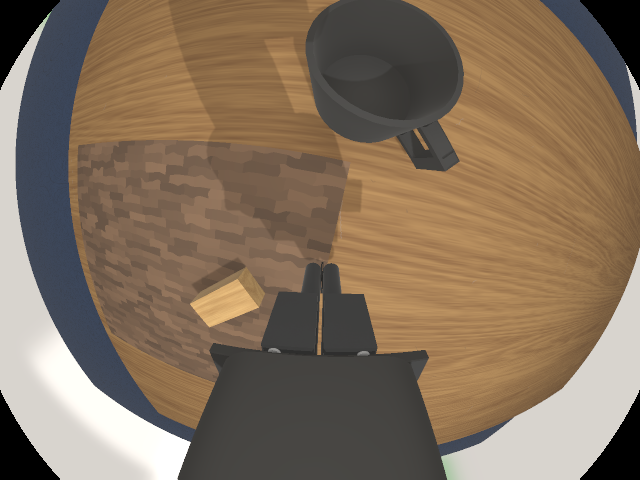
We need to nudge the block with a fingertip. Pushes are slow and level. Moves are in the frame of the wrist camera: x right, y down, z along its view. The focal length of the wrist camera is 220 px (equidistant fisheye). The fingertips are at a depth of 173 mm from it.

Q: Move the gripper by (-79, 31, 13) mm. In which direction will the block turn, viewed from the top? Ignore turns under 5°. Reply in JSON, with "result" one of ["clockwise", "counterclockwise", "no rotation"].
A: {"result": "no rotation"}
